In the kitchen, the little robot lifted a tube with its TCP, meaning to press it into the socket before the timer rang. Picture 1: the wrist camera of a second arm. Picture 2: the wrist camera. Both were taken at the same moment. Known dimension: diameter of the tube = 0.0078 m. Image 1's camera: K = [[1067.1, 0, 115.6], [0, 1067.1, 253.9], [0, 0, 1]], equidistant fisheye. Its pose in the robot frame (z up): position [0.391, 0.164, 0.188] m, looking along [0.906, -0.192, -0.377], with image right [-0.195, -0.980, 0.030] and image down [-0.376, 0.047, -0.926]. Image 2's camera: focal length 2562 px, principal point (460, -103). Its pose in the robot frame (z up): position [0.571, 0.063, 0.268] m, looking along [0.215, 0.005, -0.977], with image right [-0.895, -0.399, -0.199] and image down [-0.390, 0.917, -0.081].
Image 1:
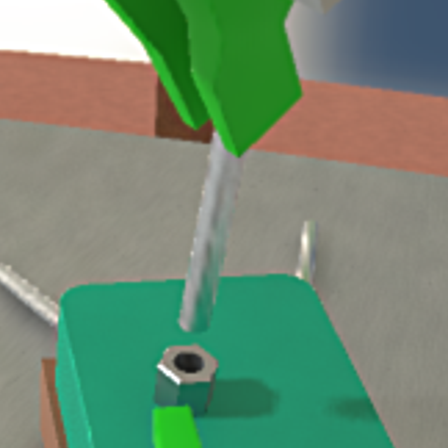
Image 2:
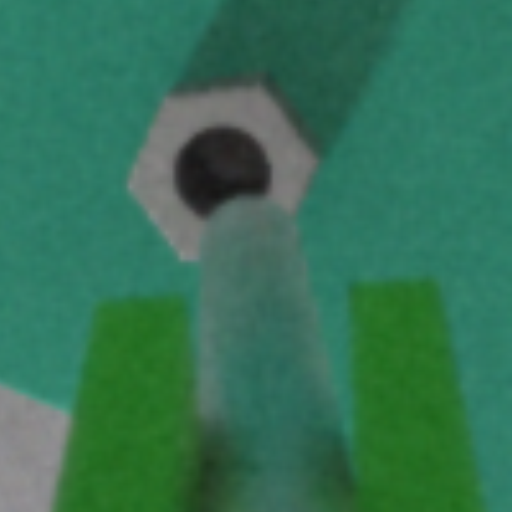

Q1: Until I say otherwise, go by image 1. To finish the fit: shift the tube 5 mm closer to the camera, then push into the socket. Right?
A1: No. That move goes the wrong way. Swing the tube's tail end 4° farther from the camera, pivoting on its tip. Shift the tube 5 mm farther from the camera. Then guide it straight in.
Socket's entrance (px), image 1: (188, 362)
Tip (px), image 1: (194, 322)
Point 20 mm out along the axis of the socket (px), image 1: (198, 302)
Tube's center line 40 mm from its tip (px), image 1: (220, 192)
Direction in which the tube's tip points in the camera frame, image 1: [-0.10, 0.76, 0.65]
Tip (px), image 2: (250, 246)
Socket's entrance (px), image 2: (222, 174)
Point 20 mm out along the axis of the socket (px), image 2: (205, 207)
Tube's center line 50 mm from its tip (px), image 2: (266, 397)
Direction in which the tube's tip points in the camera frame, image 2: [-0.10, -0.04, 0.99]
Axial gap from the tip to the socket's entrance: 18 mm
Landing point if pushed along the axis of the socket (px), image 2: (261, 214)
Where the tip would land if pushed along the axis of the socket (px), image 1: (185, 374)

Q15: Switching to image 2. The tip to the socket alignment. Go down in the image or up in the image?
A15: Up
